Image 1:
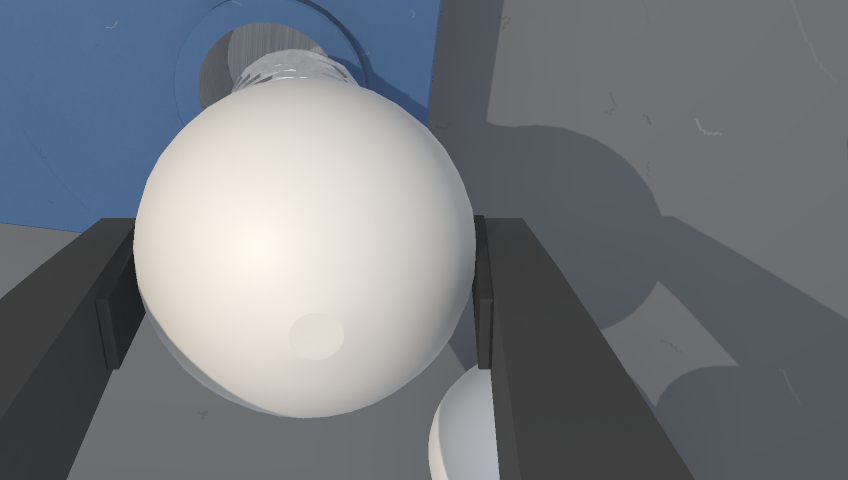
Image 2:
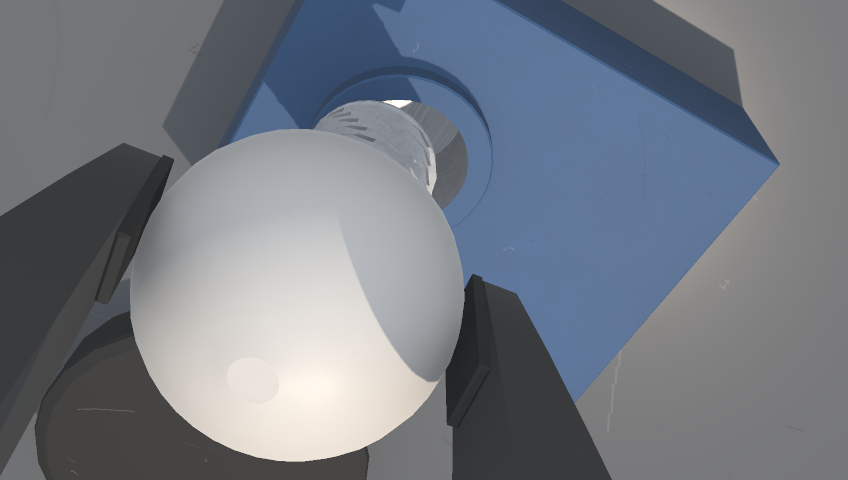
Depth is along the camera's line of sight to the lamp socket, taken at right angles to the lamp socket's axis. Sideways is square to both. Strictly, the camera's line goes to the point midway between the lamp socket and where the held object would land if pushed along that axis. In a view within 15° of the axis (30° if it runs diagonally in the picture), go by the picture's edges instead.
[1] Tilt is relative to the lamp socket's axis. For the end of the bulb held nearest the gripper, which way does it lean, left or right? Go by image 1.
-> right
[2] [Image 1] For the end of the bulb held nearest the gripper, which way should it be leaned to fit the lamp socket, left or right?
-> left
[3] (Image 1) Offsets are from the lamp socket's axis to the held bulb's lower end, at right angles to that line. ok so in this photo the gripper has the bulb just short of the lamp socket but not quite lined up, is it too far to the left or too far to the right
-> too far to the right
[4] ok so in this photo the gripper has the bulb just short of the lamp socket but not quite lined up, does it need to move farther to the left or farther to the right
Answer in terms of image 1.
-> farther to the left
